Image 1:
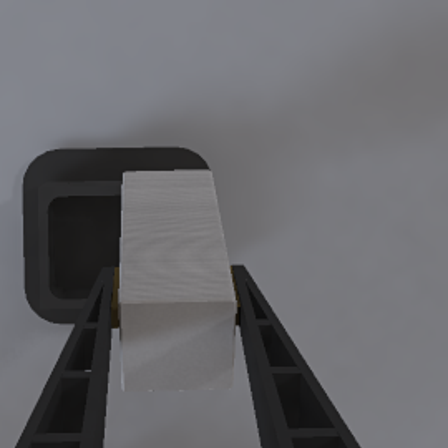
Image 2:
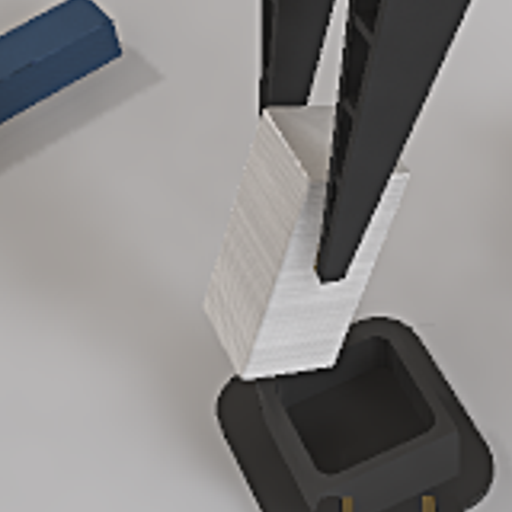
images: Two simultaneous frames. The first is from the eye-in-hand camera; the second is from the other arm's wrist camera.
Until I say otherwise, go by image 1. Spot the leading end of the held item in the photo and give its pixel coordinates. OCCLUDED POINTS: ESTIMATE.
(167, 208)

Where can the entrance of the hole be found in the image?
(100, 247)

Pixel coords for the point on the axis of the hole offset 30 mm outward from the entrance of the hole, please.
(91, 266)

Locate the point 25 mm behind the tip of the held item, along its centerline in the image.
(171, 260)

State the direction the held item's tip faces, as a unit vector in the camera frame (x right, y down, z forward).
[-0.03, -0.42, 0.91]

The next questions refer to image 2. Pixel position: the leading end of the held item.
(267, 336)

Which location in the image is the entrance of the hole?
(354, 403)

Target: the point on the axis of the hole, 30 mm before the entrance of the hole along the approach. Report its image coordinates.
(343, 326)

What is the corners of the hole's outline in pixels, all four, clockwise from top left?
(269, 381), (383, 331), (441, 425), (322, 480)

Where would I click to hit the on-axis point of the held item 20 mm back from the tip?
(290, 272)

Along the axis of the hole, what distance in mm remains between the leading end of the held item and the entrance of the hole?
10 mm

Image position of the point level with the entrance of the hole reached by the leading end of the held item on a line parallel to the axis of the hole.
(273, 361)

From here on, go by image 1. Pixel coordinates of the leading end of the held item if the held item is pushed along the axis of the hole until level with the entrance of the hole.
(167, 204)

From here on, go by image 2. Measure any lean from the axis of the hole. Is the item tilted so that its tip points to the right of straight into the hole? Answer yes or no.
no

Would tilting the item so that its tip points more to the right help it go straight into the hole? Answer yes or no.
yes

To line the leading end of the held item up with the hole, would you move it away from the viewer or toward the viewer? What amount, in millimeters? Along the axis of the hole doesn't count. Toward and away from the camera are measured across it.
15 mm toward

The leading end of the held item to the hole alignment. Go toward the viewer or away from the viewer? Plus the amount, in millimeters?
15 mm toward

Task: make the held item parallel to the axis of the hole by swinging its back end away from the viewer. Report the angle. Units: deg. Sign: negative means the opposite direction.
-8

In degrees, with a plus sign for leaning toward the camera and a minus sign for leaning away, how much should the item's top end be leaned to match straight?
+8°

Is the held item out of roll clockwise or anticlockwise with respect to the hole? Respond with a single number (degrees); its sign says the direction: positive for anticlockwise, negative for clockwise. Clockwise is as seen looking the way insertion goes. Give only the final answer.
0

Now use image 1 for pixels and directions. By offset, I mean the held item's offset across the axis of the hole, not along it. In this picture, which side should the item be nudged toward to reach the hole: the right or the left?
It should be nudged toward the left.

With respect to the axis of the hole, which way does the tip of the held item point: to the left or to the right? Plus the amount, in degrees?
1° left
